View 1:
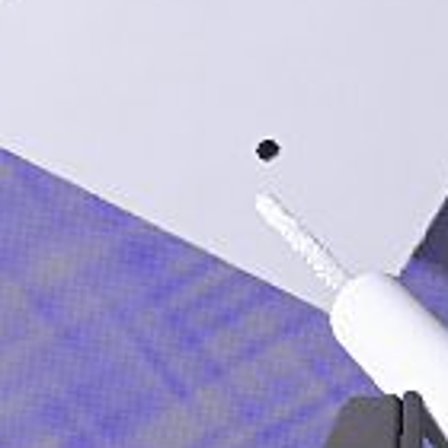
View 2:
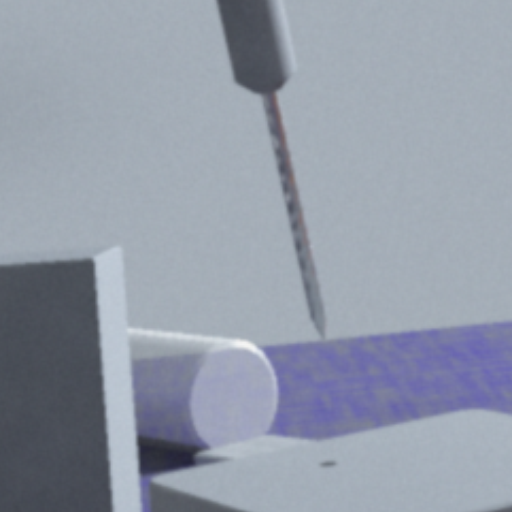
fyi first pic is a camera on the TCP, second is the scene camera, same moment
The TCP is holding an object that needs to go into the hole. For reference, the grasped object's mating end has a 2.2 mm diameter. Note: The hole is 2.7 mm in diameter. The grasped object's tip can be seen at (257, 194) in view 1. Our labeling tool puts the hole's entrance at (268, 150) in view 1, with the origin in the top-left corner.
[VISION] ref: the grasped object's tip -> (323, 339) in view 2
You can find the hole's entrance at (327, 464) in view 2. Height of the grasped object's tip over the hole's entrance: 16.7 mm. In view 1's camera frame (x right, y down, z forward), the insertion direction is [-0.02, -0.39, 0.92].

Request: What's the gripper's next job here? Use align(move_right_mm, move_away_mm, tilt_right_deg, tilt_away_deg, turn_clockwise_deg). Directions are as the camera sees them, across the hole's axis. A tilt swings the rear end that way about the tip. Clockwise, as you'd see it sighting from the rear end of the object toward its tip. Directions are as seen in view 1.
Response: align(0.2, 1.0, -19, 8, 0)
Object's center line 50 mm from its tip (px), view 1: (415, 356)
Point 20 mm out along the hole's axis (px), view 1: (255, 214)
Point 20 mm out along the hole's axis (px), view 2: (315, 314)
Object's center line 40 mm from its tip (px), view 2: (263, 64)
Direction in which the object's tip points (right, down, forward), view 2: [0.18, 0.94, 0.29]
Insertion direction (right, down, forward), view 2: [0.08, 1.00, -0.05]
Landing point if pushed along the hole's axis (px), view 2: (333, 464)
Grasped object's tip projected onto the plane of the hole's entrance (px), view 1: (268, 142)
